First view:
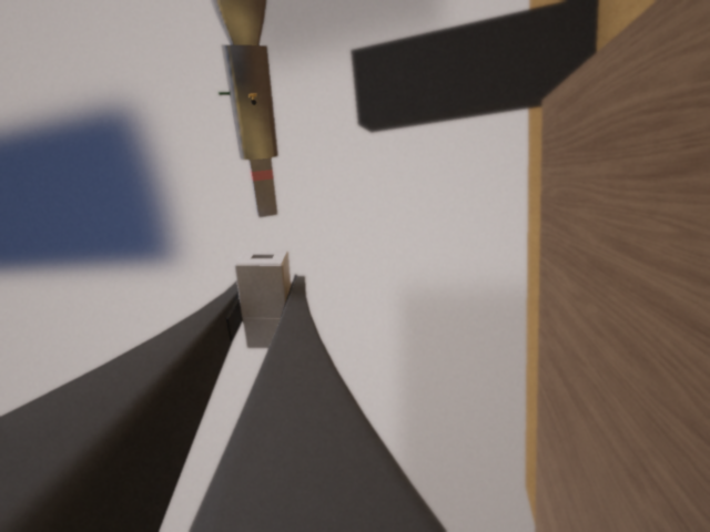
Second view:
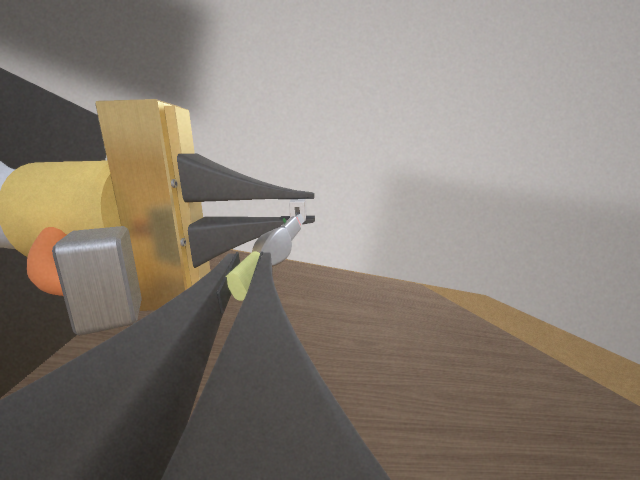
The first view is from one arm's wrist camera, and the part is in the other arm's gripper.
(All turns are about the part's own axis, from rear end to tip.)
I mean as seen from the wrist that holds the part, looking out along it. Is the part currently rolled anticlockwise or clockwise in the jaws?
anticlockwise
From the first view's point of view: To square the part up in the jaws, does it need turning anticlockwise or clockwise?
clockwise
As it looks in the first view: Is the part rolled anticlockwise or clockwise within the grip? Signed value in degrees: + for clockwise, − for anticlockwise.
-24
